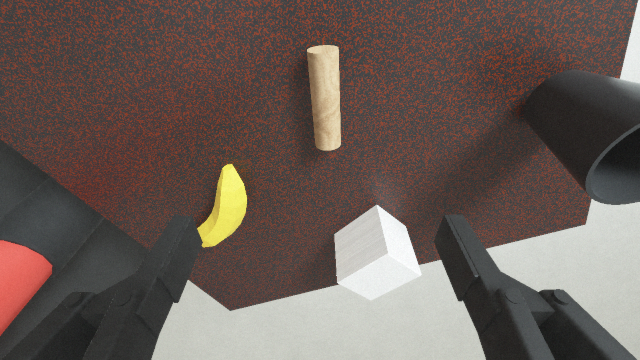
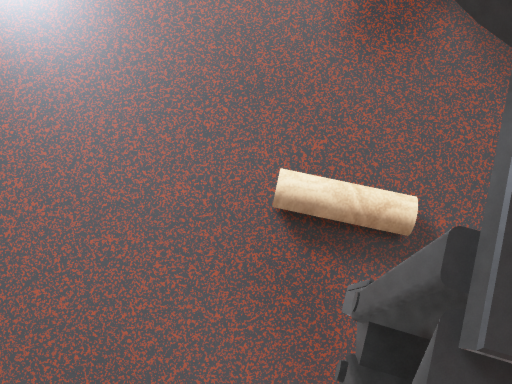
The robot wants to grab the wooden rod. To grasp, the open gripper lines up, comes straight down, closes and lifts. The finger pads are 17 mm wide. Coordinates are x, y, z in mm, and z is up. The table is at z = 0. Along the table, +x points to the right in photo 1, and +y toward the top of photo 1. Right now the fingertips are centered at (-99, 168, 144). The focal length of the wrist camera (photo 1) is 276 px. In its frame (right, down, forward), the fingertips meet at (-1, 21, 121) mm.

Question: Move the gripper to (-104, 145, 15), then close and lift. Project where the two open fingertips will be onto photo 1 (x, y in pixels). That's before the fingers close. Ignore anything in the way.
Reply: (250, 132) and (373, 131)

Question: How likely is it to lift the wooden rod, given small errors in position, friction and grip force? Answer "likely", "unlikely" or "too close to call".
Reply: too close to call

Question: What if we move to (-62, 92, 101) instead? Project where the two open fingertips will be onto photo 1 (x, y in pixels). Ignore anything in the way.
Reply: (297, 253) and (440, 252)

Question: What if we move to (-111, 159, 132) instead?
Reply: (187, 222) and (399, 221)

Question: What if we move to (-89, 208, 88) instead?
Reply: (234, 91) and (441, 90)

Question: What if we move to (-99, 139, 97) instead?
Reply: (235, 203) and (400, 202)

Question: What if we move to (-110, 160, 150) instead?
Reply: (173, 251) and (412, 250)

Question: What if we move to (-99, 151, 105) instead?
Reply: (228, 197) and (407, 197)

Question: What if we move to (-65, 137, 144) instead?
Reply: (281, 269) and (486, 268)

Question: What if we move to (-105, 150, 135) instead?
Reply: (202, 239) and (410, 238)
